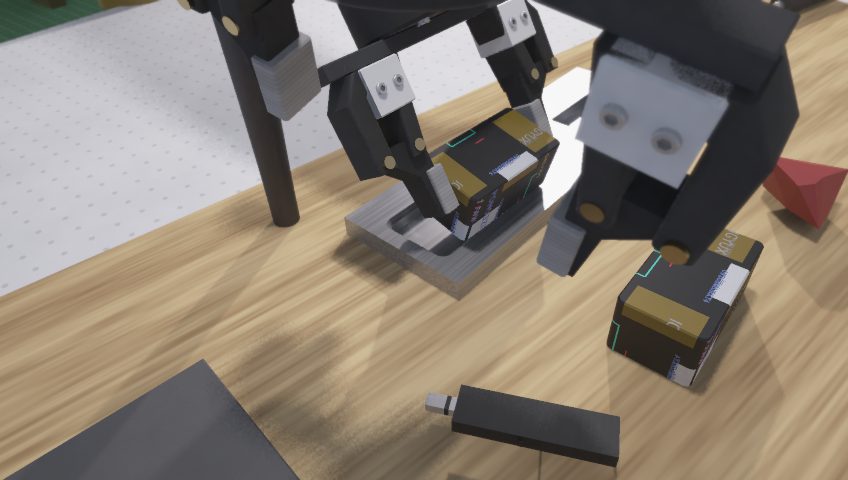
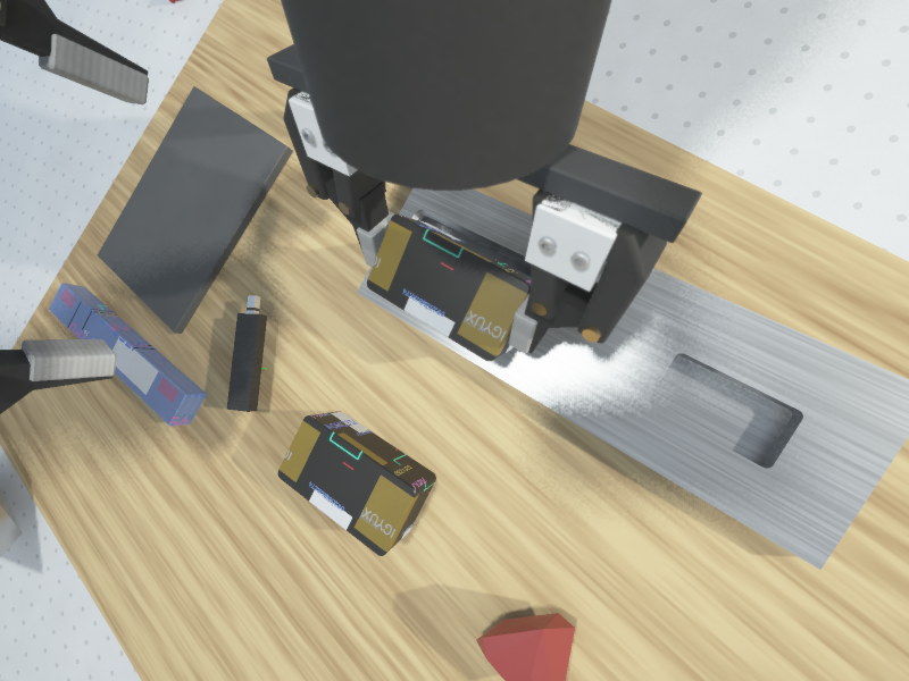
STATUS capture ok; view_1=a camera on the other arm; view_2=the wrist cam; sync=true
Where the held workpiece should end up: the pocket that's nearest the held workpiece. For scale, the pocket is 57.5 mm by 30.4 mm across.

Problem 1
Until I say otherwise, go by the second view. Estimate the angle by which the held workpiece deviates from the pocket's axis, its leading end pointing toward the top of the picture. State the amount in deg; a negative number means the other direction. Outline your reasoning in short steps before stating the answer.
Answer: Leading end at (465, 285)
20 mm back along its center line: (444, 286)
If it were straight, that would be at (450, 272)
The difference has a component of 12.5 px toward the bottom of the picture
At about 2.81 px/mm, that's 12.5 / 2.81 = 4.4 mm
Its rear end leans asin(4.4 / 20) = 13° that way, so its leading end points toward the top of the picture
Answer: +13
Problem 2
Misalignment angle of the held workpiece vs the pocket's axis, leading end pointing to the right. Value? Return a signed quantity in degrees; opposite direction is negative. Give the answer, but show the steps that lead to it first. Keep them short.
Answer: Leading end at (465, 285)
20 mm back along its center line: (444, 286)
If it were straight, that would be at (450, 272)
The difference has a component of 6.7 px to the left
At about 2.74 px/mm, that's 6.7 / 2.74 = 2.4 mm
Its rear end leans asin(2.4 / 20) = 7° that way, so its leading end points to the right
Answer: +7
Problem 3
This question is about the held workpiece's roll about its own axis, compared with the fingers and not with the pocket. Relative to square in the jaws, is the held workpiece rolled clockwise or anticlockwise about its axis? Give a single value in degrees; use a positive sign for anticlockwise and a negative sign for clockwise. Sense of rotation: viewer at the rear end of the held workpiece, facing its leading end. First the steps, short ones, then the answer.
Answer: Across its leading end, its midline runs from (451, 316) to (481, 252)
Square in the fingers, that would run from (451, 317) to (480, 252)
So it's rolled about 1° clockwise
Answer: -1
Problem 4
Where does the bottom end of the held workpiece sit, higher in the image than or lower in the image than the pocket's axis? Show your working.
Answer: Leading end at (465, 285), pocket at (457, 270)
Gap along the axis ≈ 5.1 mm
Pushed straight in, it lands at (469, 288)
Its miss has a component of 18.8 px toward the bottom of the picture
Scale that way ≈ 2.37 px/mm
Offset = 18.8 / 2.37 = 7.9 mm
Answer: lower
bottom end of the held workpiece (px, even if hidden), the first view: (480, 190)
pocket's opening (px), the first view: (460, 205)
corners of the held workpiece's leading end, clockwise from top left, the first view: (412, 200), (495, 147), (543, 181), (463, 241)
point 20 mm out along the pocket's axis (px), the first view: (460, 166)
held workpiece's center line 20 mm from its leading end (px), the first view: (492, 155)
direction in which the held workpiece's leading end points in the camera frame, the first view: [-0.16, 0.64, 0.75]
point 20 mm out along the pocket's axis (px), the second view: (441, 256)
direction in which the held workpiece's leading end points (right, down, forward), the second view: [0.40, -0.13, 0.91]
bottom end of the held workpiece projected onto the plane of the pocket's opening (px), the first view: (480, 200)
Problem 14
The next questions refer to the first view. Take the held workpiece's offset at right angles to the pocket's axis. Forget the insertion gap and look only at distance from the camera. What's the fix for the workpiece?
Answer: Move it toward the camera.
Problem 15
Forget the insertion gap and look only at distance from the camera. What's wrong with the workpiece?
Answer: Too far from the camera.
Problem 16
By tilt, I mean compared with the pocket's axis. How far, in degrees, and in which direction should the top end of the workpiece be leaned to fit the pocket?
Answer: 12° to the left
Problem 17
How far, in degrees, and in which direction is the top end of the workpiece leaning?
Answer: 12° to the right
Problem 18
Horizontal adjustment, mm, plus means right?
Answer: -8.5 mm
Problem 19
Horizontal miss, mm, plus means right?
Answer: 8.5 mm
